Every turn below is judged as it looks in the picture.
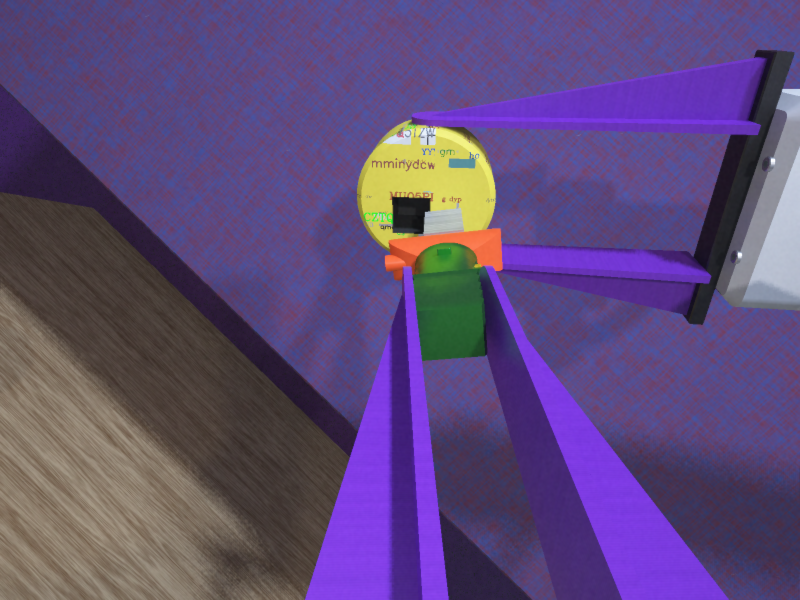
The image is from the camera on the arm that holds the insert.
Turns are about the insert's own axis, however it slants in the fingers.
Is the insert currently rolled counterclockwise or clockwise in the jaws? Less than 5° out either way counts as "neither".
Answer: Counterclockwise

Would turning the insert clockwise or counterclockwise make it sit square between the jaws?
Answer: Clockwise
